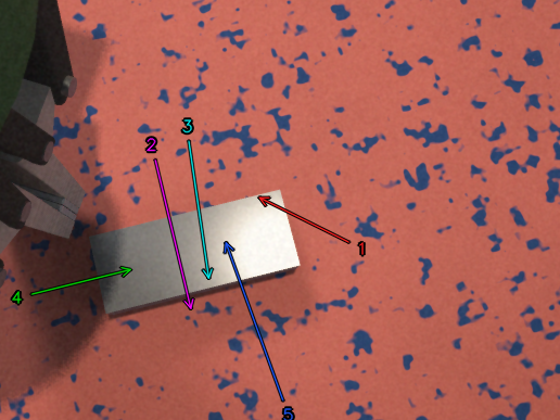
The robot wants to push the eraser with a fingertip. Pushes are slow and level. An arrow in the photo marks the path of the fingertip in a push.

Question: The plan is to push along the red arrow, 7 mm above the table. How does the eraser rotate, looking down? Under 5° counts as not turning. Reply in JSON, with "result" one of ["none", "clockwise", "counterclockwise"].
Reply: {"result": "counterclockwise"}
